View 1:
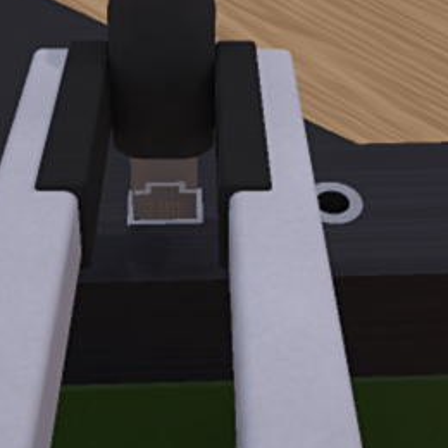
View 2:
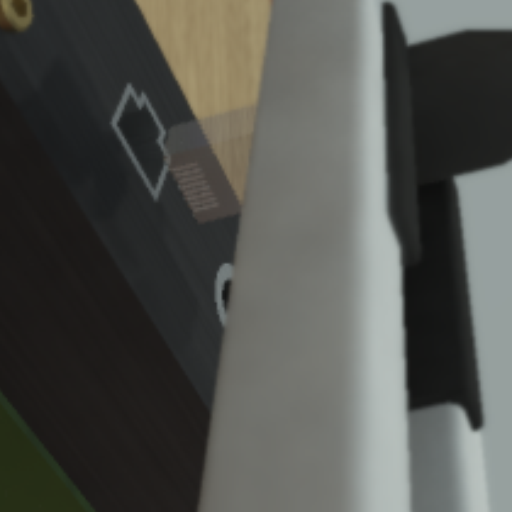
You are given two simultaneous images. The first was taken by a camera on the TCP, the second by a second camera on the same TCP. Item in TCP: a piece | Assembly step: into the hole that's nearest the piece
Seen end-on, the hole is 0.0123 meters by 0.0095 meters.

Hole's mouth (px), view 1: (165, 206)
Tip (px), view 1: (165, 208)
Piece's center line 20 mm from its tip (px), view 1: (163, 115)
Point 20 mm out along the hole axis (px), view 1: (162, 127)
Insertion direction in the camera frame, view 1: [0.01, 0.82, 0.57]
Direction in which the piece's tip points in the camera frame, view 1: [0.00, 0.88, 0.48]
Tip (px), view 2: (183, 175)
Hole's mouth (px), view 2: (142, 142)
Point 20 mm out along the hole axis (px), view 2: (274, 114)
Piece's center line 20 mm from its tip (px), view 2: (326, 138)
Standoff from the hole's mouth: 8 mm
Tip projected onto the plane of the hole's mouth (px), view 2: (125, 187)
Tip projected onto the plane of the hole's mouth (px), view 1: (166, 240)
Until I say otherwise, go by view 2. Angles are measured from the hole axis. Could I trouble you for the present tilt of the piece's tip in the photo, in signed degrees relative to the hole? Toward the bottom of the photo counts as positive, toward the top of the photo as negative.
+3°
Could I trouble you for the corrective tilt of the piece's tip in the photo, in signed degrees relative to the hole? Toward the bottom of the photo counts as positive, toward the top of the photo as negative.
-3°
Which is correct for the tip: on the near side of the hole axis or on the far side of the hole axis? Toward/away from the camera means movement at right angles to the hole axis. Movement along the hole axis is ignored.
Near side
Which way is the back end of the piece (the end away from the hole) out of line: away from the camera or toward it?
Away from the camera
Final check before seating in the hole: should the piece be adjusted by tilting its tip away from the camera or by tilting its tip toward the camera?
It should be adjusted by tilting its tip 5° away from the camera.
